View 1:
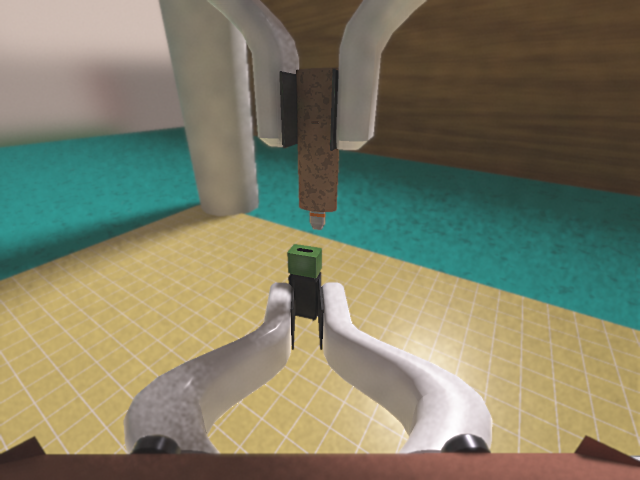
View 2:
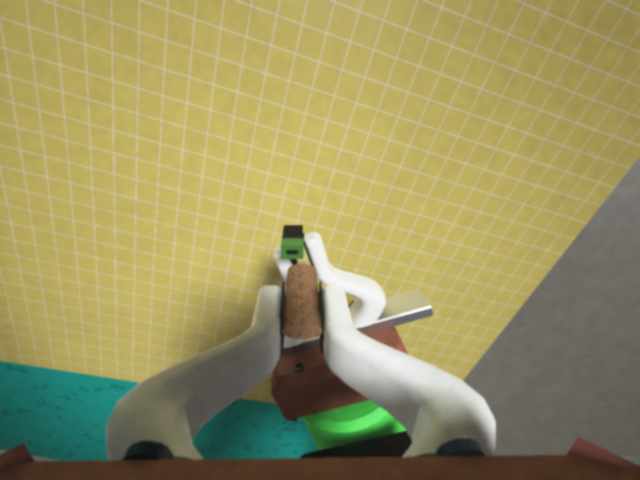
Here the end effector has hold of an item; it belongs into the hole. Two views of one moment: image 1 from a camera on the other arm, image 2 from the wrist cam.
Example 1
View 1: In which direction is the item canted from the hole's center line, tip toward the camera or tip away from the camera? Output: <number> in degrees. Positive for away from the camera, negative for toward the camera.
-1

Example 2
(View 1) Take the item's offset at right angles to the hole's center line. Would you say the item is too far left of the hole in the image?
No

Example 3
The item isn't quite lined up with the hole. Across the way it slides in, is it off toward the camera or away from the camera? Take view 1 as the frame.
toward

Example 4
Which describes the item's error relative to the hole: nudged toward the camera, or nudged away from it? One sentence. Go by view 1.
It's nudged toward the camera.

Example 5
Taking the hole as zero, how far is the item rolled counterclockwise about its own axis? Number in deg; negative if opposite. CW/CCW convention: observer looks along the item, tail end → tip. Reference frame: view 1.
0
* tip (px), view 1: (317, 229)
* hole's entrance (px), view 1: (304, 250)
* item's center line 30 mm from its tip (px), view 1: (318, 107)
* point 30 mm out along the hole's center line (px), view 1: (303, 141)
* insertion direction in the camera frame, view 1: [0.01, 0.89, 0.45]
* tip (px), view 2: (301, 262)
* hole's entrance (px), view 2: (292, 252)
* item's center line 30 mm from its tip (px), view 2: (302, 313)
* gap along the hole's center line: 7.5 mm
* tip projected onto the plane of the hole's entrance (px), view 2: (301, 253)
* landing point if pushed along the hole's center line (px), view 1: (317, 253)
